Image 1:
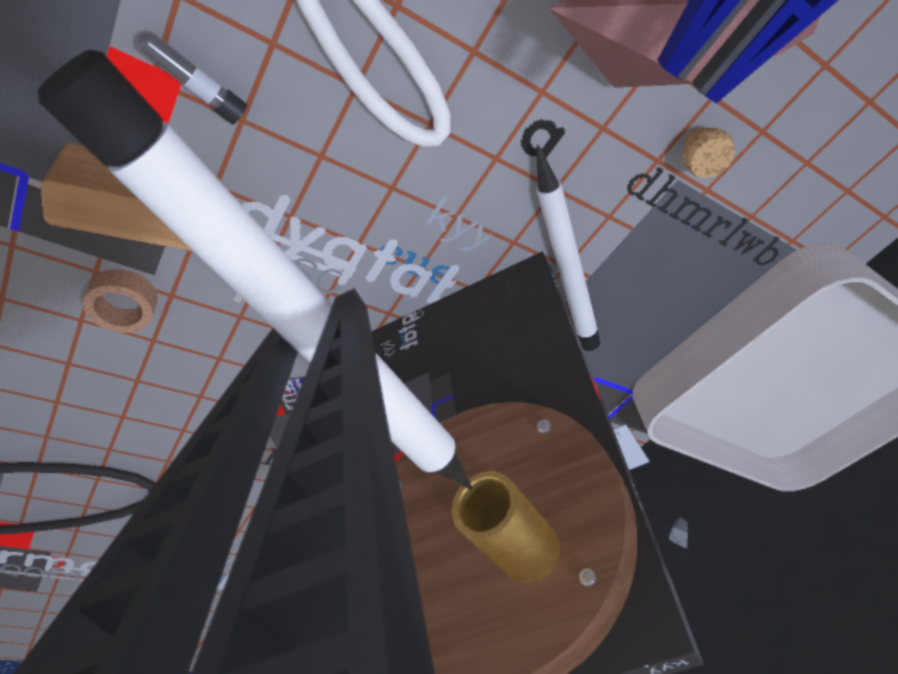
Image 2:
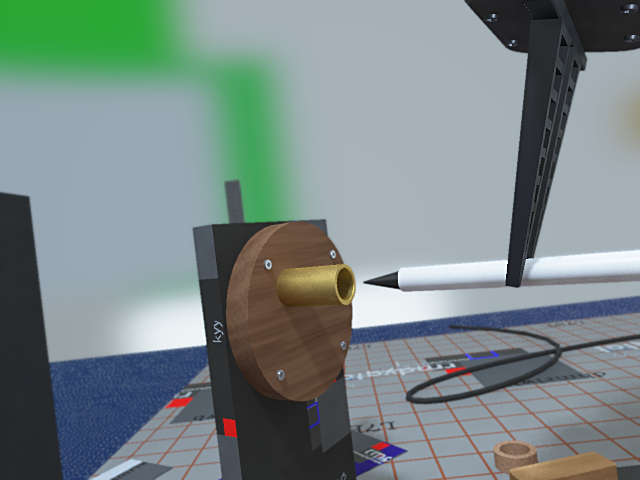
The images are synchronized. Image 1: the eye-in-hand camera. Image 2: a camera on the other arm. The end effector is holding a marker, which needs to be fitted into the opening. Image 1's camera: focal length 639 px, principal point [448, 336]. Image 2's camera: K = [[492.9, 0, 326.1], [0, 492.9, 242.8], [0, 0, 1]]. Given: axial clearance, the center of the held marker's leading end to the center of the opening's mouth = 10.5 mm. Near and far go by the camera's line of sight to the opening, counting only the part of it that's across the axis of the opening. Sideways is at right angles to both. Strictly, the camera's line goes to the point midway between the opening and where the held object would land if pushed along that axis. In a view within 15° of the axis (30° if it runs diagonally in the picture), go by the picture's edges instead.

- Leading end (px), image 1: [470, 488]
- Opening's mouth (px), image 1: [483, 503]
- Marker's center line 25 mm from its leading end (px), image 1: [427, 443]
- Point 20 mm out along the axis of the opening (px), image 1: [452, 471]
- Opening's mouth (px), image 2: [345, 284]
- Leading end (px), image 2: [363, 282]
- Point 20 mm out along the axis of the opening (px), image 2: [381, 282]
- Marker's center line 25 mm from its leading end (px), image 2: [411, 279]
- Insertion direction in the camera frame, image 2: [-0.83, 0.10, 0.55]
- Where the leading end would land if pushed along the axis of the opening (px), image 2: [344, 283]
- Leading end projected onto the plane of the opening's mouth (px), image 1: [486, 504]
